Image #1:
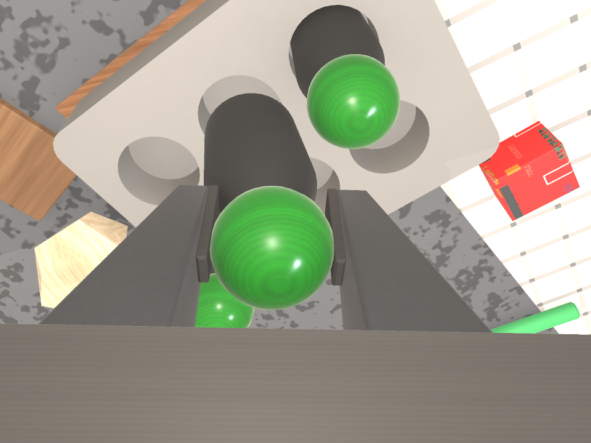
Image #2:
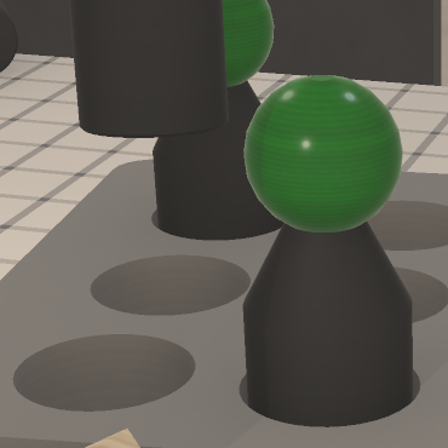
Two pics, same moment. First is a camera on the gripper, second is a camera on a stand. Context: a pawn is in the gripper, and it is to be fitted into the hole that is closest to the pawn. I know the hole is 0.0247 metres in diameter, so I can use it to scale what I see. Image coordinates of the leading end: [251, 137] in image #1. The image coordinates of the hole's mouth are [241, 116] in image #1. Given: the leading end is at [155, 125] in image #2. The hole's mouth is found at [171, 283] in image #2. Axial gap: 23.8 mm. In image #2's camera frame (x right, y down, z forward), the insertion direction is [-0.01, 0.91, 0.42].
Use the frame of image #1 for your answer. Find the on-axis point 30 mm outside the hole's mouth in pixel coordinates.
[238, 170]
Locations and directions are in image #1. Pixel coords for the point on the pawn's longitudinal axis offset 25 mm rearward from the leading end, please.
[259, 183]
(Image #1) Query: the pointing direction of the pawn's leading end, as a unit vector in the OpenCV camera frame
[-0.14, -0.51, 0.85]
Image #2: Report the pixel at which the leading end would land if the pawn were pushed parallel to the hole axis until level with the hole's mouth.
[165, 269]
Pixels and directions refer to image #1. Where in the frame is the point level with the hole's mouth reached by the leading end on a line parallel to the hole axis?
[251, 98]
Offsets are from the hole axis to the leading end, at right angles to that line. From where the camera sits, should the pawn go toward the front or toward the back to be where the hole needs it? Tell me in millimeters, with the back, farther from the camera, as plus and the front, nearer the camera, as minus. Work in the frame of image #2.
-6.3 mm
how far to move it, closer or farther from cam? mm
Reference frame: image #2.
closer, 6.3 mm
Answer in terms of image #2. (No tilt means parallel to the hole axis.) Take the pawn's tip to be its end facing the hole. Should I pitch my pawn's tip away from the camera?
Yes.
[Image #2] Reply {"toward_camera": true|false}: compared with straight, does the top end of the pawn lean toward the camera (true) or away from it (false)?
{"toward_camera": false}
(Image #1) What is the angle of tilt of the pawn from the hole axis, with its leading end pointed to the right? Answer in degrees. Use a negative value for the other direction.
-4
